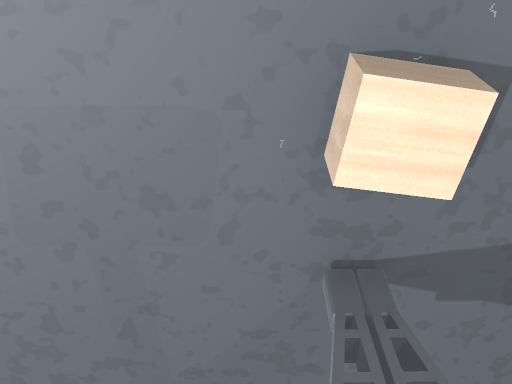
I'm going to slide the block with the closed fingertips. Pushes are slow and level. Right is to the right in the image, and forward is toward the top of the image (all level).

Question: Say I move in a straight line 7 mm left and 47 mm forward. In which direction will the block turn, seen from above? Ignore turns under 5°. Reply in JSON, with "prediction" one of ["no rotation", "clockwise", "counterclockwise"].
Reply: {"prediction": "clockwise"}
